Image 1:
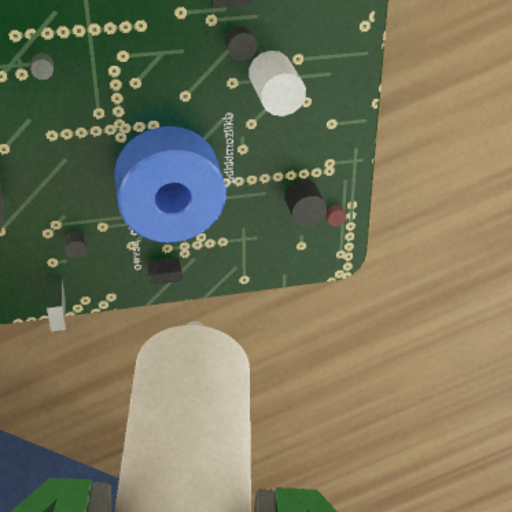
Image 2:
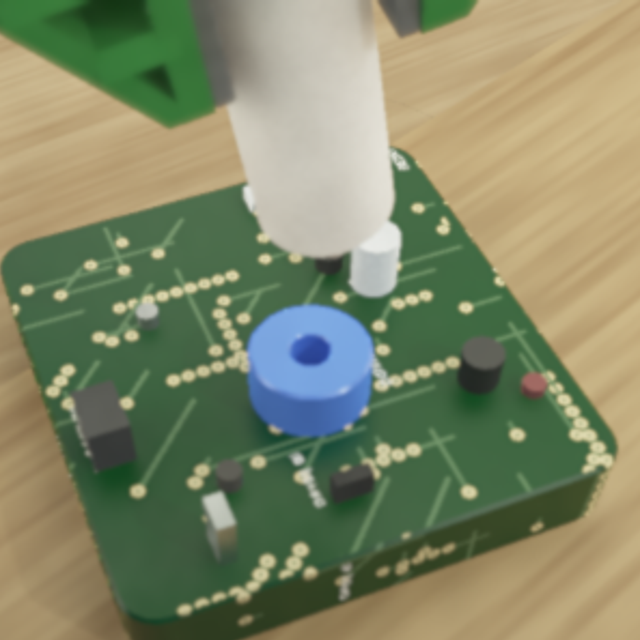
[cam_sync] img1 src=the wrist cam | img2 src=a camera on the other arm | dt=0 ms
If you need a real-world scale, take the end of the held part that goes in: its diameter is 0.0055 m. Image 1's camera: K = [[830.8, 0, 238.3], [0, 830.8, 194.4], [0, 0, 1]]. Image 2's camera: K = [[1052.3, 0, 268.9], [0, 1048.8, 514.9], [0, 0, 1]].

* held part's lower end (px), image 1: (195, 329)
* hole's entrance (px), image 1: (173, 199)
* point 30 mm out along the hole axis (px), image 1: (202, 323)
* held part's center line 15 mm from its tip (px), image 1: (189, 414)
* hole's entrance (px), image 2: (310, 349)
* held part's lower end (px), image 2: (333, 247)
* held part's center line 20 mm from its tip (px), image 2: (306, 110)
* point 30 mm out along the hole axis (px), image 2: (314, 168)
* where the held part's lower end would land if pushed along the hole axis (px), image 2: (326, 382)
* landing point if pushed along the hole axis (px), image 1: (173, 232)

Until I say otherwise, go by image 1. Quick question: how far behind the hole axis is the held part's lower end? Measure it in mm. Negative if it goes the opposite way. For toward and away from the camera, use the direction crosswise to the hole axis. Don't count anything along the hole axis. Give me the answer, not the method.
6.2

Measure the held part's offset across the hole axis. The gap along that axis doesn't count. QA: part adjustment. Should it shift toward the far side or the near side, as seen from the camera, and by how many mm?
Near side, 6.2 mm

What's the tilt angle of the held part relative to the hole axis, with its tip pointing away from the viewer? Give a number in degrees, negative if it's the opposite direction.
-1

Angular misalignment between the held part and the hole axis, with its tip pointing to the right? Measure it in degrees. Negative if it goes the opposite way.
11

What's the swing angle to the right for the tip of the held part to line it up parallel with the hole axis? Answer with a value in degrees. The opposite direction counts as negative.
-11
